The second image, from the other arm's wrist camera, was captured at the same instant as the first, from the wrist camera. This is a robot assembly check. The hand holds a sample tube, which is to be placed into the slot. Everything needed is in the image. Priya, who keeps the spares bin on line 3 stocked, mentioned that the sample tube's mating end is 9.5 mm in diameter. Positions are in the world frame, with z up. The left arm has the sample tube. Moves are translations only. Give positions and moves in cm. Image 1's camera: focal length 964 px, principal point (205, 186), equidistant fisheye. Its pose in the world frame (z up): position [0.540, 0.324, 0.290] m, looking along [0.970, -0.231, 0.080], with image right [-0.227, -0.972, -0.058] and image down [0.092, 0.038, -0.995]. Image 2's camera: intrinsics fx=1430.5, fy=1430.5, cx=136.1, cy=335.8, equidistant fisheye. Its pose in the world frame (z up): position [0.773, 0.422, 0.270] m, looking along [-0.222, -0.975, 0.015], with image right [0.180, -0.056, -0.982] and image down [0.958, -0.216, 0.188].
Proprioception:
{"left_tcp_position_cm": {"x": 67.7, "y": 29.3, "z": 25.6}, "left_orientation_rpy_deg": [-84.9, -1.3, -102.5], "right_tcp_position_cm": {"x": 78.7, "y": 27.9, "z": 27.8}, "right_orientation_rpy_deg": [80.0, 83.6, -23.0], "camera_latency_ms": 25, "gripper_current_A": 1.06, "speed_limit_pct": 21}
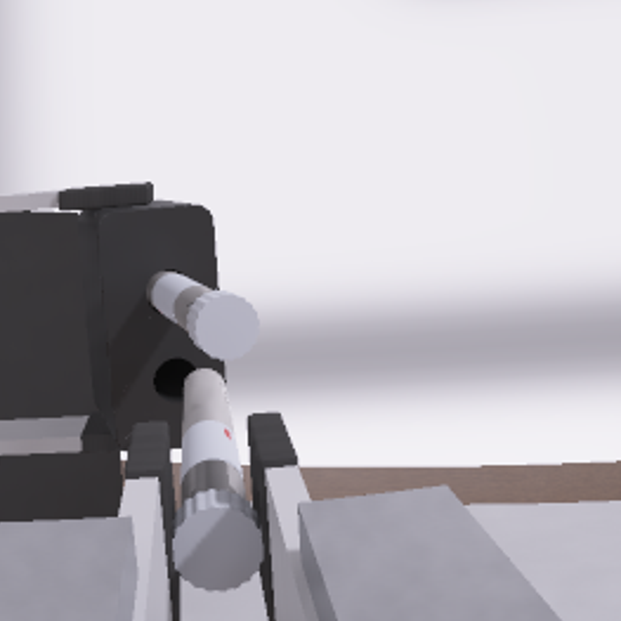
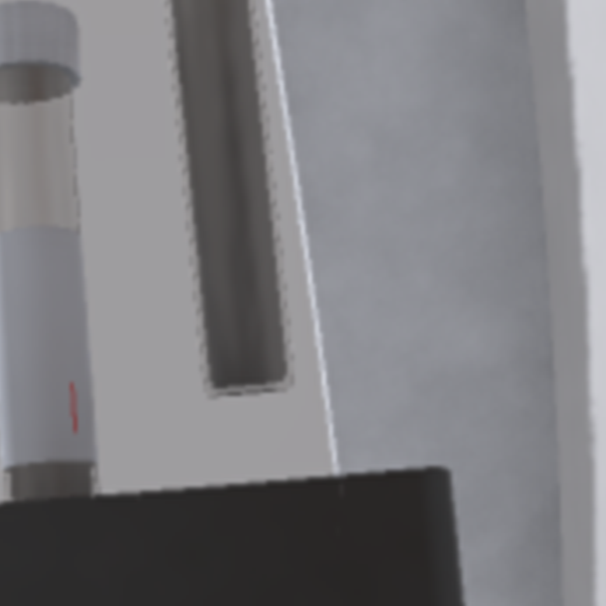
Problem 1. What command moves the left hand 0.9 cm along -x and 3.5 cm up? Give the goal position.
{"x": 66.8, "y": 29.3, "z": 29.1}
